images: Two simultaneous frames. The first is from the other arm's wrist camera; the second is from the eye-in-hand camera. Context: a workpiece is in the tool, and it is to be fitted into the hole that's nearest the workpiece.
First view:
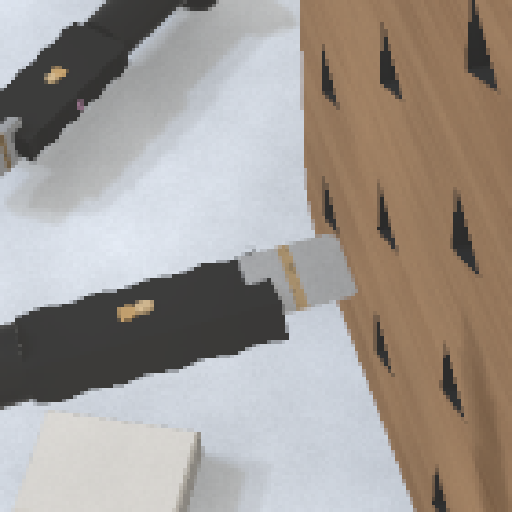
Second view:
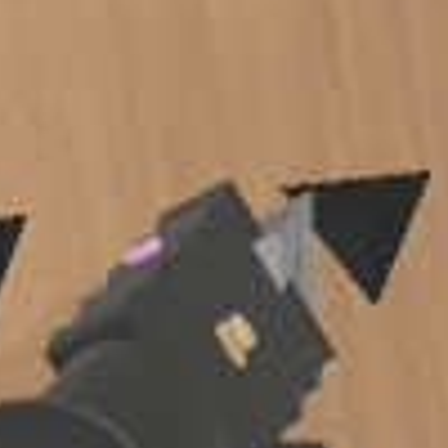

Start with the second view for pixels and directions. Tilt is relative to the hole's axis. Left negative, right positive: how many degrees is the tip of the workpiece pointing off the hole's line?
2°
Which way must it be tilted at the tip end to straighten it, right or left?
left
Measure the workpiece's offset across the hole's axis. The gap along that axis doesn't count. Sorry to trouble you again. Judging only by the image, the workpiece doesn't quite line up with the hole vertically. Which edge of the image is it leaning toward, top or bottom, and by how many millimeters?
Top, 1 mm
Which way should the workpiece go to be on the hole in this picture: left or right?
right
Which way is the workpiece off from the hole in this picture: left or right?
left
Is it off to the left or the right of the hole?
left
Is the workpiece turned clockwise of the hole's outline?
No.
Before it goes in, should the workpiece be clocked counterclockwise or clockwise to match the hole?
clockwise
